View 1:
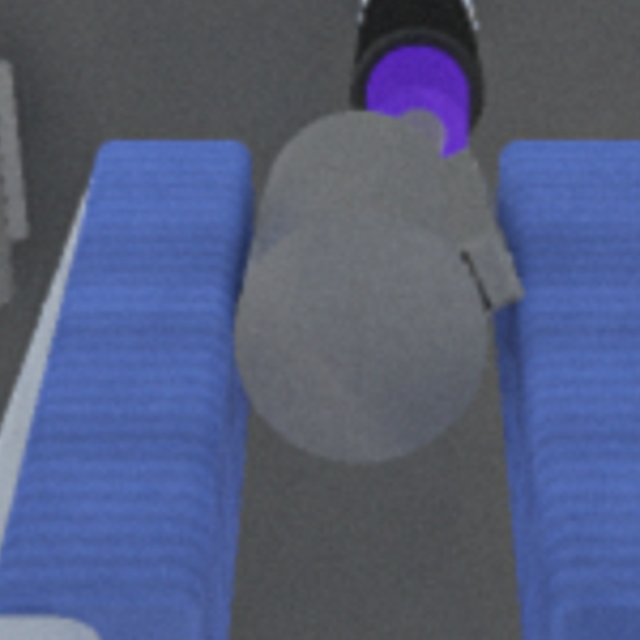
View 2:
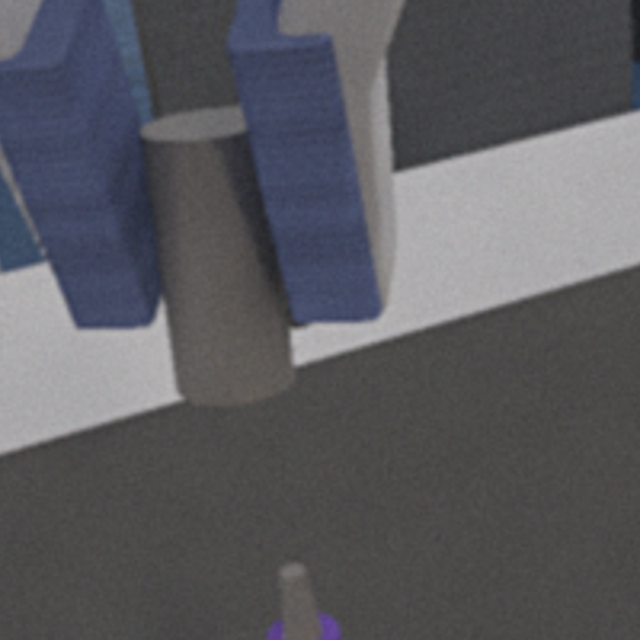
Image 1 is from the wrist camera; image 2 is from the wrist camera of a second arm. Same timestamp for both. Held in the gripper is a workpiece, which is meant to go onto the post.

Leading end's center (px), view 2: [235, 383]
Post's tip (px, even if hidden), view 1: [418, 166]
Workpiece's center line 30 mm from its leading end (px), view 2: [205, 132]
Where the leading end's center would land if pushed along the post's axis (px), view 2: [265, 550]

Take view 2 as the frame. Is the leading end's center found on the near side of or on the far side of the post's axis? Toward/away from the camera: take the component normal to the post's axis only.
Far side

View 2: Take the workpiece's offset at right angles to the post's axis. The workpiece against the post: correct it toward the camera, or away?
toward the camera
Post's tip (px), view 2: [292, 571]
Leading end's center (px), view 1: [360, 205]

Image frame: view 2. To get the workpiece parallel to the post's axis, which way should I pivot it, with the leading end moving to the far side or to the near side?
Far side

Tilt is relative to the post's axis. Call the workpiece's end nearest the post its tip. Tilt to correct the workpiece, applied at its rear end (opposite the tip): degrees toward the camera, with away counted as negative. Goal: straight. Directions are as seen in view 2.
4°

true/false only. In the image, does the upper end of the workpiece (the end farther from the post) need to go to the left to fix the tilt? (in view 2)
true
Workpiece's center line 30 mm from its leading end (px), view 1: [360, 332]
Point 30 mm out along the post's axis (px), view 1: [420, 291]
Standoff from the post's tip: 24.4 mm
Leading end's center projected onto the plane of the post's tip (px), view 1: [368, 117]

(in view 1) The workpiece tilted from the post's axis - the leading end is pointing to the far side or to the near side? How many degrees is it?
Far side, 5°

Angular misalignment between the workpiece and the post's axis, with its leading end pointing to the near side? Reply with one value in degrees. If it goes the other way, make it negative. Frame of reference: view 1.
-5
